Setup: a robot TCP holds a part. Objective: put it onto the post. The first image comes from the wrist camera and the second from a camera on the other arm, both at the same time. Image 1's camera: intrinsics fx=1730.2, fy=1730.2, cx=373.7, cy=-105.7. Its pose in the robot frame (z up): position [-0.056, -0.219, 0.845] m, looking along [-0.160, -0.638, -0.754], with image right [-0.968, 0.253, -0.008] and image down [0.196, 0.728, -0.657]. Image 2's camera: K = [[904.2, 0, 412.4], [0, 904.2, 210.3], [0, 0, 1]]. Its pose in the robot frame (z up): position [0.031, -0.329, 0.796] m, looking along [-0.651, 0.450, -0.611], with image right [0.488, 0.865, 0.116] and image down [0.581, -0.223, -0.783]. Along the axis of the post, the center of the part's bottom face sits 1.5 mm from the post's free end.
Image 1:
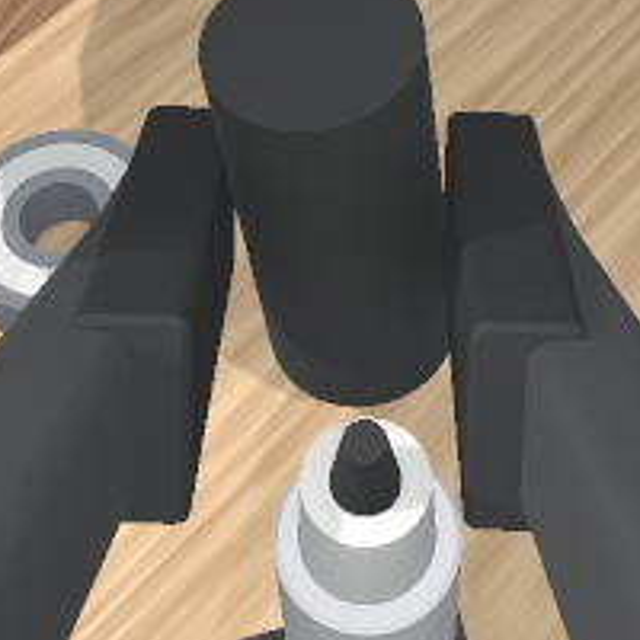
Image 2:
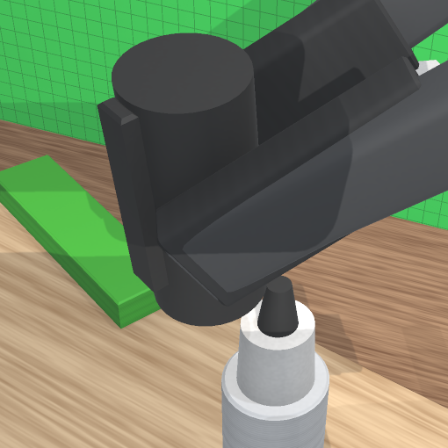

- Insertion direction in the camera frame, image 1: [0.01, 0.66, 0.75]
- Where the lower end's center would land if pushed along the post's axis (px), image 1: (363, 330)
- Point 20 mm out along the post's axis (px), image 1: (361, 340)
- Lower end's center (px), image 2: (211, 284)
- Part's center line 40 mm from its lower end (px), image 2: (184, 81)
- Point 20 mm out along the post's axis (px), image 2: (282, 187)

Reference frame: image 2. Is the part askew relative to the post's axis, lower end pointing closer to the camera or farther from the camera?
Farther
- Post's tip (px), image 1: (364, 441)

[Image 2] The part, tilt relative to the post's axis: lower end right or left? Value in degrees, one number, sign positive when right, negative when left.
4

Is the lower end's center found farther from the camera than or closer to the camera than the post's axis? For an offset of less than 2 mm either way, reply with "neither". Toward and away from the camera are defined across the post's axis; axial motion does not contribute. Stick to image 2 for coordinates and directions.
neither
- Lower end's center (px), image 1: (363, 322)
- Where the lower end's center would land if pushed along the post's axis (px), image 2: (211, 290)
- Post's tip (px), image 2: (279, 284)
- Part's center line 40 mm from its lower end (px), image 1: (313, 52)
